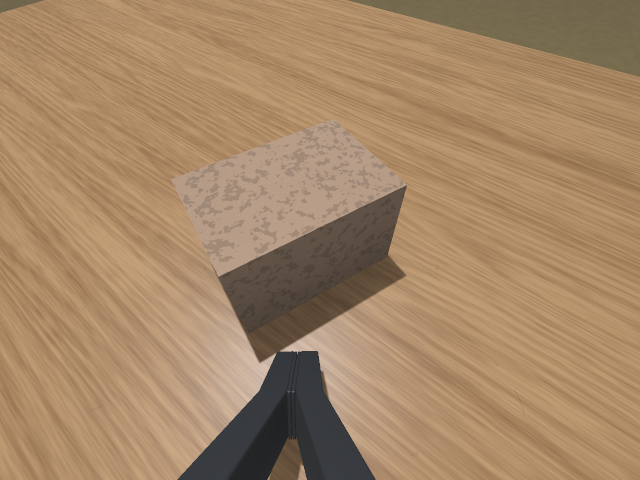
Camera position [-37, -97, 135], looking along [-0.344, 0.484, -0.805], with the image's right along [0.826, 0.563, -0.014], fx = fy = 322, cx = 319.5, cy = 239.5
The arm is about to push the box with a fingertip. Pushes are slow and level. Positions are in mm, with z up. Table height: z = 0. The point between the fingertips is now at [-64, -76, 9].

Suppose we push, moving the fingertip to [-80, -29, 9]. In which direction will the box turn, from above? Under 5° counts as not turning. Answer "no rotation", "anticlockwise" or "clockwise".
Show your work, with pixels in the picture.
The push goes from [297, 370] to [331, 263].
In the picture, it goes mostly up.
The center of mass is at [292, 222]. Projected to the push's height, it's at [295, 243].
The push's line passes right of the center of mass.
Pushing up, right of the center of mass, turns it counterclockwise.
Answer: anticlockwise

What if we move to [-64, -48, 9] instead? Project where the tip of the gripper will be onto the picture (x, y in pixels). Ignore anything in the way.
[338, 312]

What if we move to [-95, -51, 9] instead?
[275, 281]
